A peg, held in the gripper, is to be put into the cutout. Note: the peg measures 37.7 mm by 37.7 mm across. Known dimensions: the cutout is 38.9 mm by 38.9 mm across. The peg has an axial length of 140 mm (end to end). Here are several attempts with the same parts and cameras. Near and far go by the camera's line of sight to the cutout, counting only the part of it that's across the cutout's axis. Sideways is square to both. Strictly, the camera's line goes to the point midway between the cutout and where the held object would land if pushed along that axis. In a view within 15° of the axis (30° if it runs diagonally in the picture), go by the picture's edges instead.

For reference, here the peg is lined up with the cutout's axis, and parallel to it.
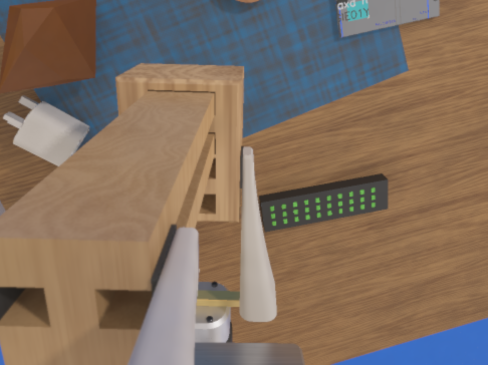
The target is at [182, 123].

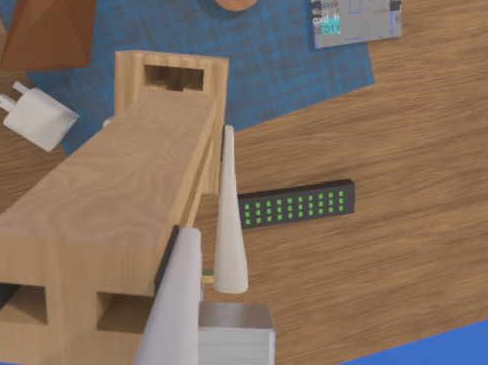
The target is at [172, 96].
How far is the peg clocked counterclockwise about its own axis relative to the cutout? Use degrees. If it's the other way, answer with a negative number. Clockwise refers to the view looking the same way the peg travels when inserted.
-1.1

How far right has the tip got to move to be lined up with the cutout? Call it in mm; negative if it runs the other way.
-10

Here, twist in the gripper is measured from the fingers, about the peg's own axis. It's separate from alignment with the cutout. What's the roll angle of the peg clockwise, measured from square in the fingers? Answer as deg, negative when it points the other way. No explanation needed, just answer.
4.8

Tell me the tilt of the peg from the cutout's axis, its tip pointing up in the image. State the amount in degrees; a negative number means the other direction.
5.9

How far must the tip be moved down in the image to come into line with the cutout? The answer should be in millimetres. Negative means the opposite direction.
-12
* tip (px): [181, 123]
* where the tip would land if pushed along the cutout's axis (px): [188, 113]

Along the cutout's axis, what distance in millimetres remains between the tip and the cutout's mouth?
Can't tell exactly from nearly end-on: roughly 15 to 41 mm. A look from the side would help.
